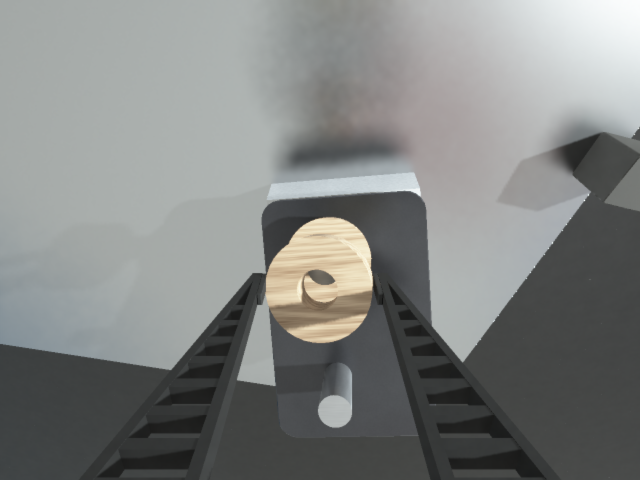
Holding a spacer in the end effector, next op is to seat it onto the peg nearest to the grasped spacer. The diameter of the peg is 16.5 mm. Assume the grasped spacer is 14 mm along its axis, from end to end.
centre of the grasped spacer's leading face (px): [322, 283]

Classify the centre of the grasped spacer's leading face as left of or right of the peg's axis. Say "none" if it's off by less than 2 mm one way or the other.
none
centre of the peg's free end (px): [324, 267]
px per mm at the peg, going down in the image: 2.1
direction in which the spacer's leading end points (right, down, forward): [0.18, -0.09, 0.98]

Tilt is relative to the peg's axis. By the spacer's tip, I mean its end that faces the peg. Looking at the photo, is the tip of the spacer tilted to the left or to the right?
To the right.

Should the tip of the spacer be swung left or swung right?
It should be swung left.
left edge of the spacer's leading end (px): [274, 281]

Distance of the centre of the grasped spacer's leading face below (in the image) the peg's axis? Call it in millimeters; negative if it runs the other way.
6.5

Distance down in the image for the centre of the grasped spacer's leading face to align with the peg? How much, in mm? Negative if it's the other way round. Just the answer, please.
-6.5
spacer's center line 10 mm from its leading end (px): [318, 288]

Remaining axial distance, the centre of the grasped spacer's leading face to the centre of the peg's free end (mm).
Unclear when looking along the axis: about 0 to 9 mm. A look from the side would help.
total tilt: 5.1°
